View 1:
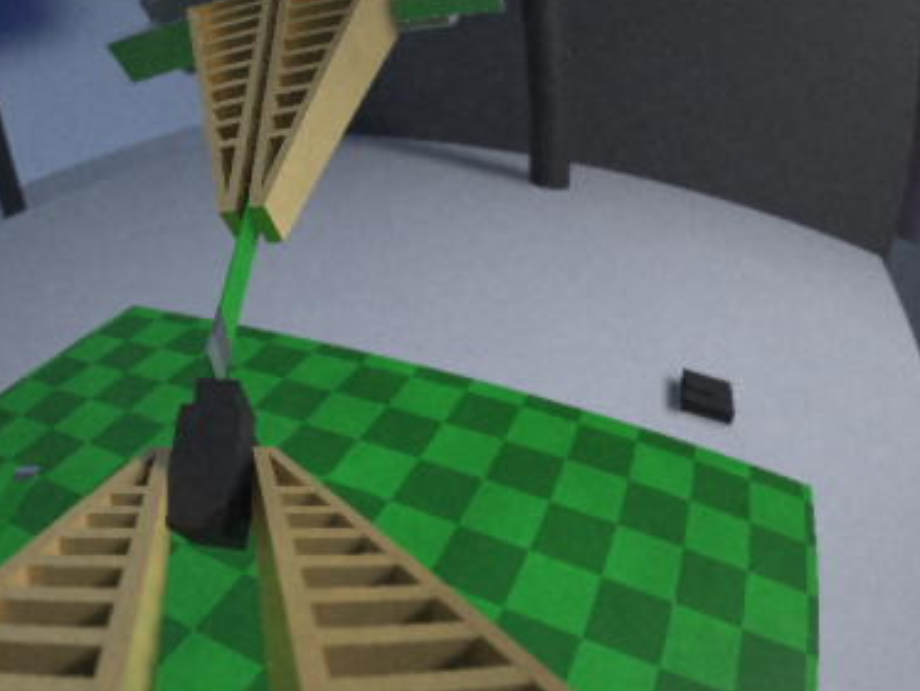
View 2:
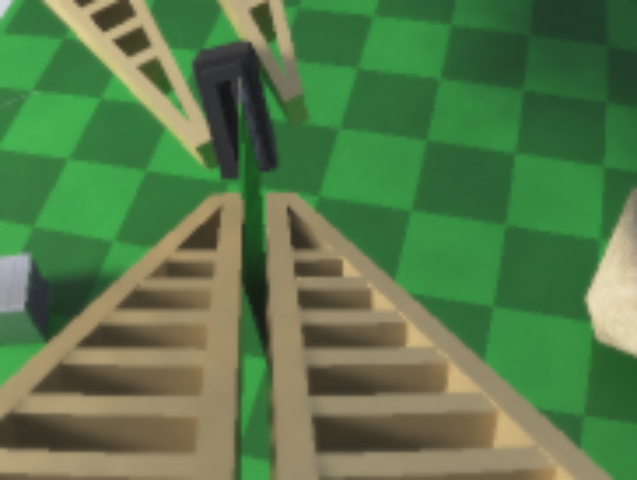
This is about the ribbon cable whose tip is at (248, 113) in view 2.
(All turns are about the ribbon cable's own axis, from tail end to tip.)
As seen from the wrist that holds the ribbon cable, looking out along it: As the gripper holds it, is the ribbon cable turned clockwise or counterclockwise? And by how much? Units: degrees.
Counterclockwise, 13°
